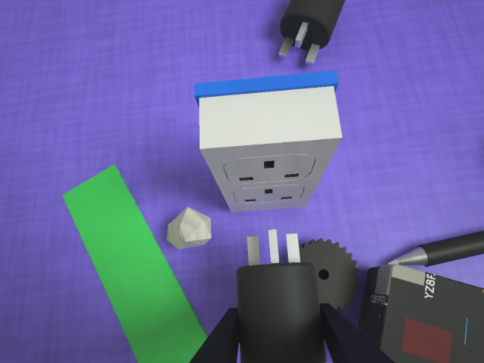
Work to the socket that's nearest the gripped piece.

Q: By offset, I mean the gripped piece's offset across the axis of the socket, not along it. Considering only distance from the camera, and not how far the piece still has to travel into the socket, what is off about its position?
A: It is too close to the camera
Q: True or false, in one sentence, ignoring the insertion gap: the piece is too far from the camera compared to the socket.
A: False, it is not too far from the camera.
